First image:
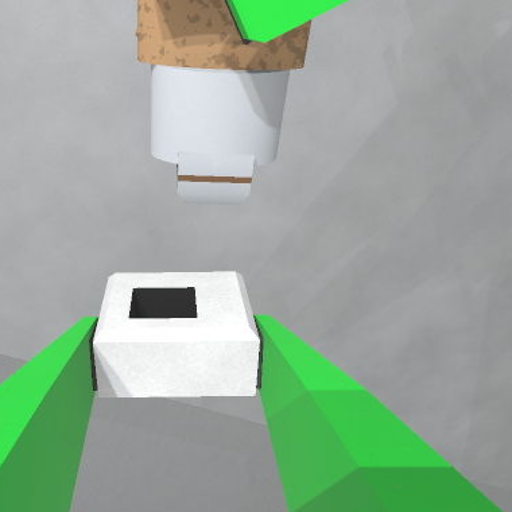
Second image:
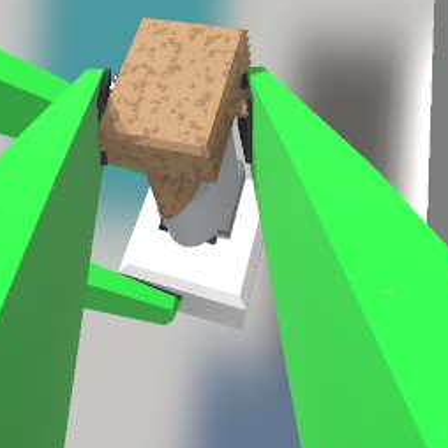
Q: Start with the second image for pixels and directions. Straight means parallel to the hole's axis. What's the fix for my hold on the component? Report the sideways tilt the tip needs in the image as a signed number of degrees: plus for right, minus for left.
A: -8°
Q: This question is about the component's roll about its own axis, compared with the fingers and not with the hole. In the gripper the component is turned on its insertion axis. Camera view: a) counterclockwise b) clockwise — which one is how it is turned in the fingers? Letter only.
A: b
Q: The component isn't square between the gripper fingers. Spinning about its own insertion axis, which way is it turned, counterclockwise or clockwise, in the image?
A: clockwise
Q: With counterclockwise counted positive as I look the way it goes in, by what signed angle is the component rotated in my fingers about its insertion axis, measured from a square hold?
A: -18°
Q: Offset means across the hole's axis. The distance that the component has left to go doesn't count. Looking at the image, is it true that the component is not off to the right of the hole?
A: No
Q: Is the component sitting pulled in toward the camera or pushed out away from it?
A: Pulled in toward the camera, 13 mm.
